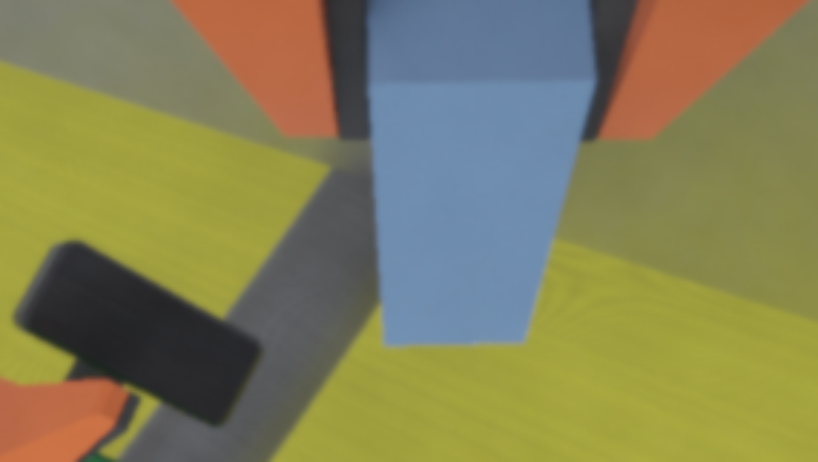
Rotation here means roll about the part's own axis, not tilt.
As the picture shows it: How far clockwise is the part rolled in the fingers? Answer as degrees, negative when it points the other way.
-1.4

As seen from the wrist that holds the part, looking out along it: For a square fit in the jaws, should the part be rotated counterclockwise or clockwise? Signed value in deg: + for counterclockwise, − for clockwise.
-1.4
